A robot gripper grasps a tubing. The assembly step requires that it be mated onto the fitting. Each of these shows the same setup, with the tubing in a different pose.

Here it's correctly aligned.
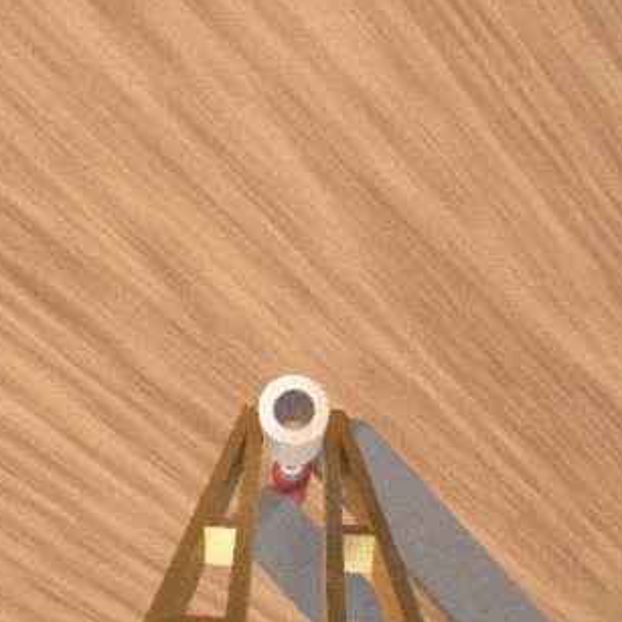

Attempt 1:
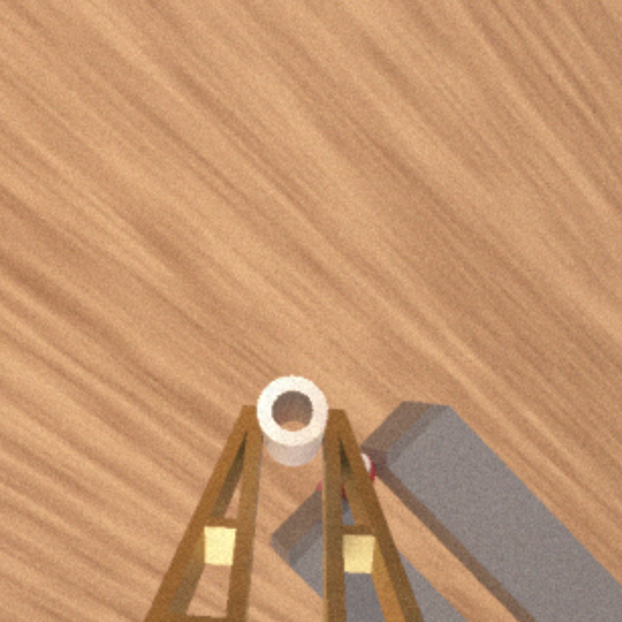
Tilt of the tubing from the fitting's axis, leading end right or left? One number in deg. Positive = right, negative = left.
+1

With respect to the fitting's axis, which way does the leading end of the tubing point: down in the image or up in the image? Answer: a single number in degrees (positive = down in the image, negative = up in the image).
0

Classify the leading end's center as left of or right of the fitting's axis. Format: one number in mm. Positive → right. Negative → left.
-9

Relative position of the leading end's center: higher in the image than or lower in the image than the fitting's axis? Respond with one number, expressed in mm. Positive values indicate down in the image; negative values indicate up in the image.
-4

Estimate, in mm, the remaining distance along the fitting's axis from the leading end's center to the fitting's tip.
Can't tell exactly when looking along the axis: roughly 0 to 11 mm. A side view would settle it.

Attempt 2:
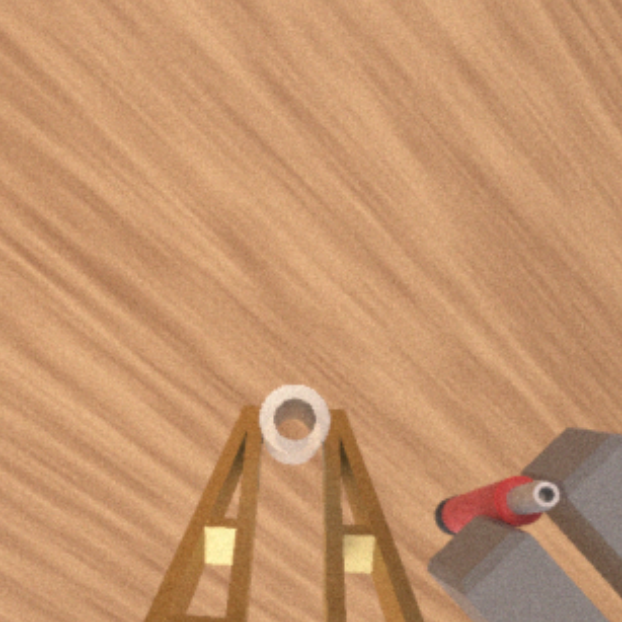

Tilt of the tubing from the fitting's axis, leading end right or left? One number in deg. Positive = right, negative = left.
0

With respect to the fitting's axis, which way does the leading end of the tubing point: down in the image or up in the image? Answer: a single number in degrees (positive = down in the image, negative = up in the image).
-3

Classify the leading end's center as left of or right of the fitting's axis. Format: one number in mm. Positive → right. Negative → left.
-33

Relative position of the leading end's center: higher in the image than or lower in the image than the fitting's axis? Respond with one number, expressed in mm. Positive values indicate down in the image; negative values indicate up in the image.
-8

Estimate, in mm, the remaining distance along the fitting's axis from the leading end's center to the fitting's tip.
Can't tell exactly when looking along the axis: roughly 0 to 11 mm. A side view would settle it.
